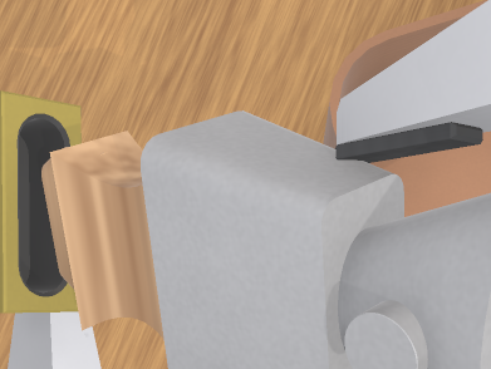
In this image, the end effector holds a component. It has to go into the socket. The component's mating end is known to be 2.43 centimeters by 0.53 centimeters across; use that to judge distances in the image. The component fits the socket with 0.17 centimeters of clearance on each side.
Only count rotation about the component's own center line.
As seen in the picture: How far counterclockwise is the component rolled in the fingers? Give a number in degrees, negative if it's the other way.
+20
